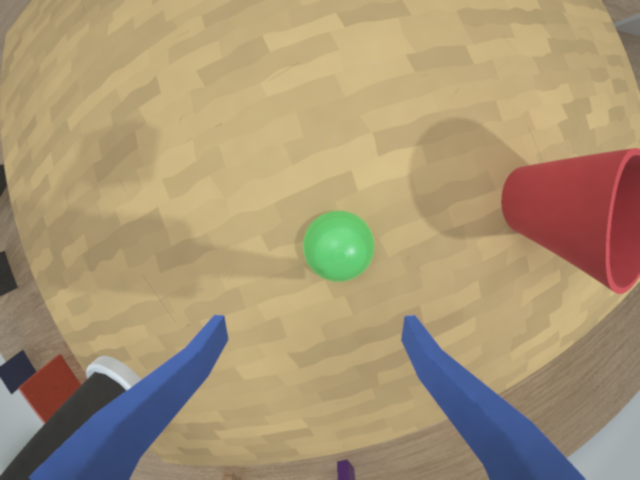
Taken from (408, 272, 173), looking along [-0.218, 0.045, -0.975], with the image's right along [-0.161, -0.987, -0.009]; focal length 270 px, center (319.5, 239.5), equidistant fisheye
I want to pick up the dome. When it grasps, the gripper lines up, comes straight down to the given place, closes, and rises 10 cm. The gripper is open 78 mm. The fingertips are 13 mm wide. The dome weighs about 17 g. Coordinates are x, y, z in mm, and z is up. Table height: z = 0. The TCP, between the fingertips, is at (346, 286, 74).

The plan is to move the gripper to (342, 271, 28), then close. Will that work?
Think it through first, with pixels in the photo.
Open fingertips: (277, 292) and (407, 291)
Their height above the table: 28 mm
Way in: clear.
Between the pads: nothing. They close 10 mm short of it.
Answer: No

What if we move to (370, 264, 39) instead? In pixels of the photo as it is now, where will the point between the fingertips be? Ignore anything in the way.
(349, 250)

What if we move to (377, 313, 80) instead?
(230, 280)

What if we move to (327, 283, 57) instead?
(327, 344)

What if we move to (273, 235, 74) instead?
(423, 416)
